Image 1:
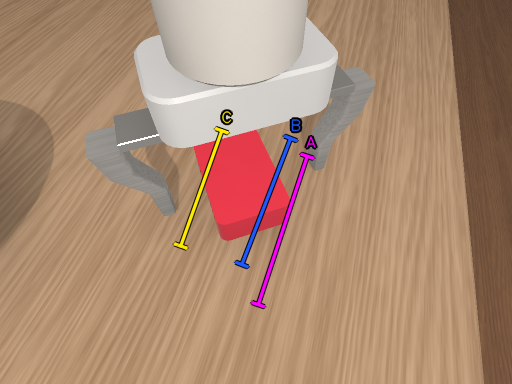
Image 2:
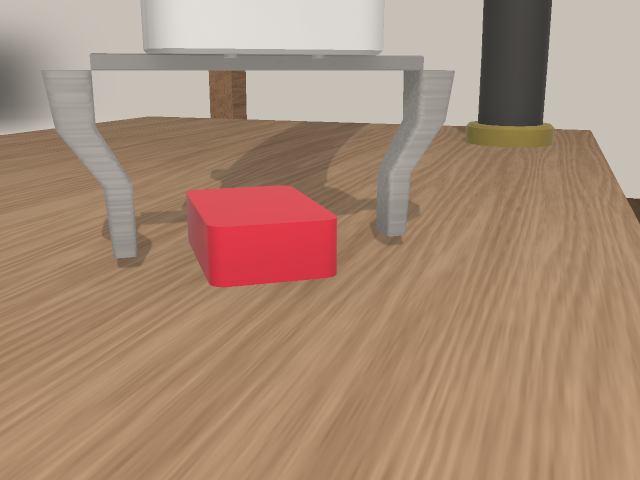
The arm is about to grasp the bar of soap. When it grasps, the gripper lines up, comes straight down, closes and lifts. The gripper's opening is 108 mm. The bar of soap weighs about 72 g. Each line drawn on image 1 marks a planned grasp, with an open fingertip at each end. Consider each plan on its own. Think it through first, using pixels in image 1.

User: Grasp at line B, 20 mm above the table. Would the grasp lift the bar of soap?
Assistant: Open fingertips: (241, 264) and (290, 138)
Way in: clear.
The fingers overlap it by 3 mm from their tips.
They meet a corner or a slope.
That's too steep for friction to hold.
Answer: No

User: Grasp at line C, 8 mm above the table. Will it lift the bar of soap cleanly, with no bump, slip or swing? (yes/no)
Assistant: Open fingertips: (180, 245) and (221, 130)
Way in: clear.
The fingers overlap it by 15 mm from their tips.
They meet a corner or a slope.
That's too steep for friction to hold.
Answer: no
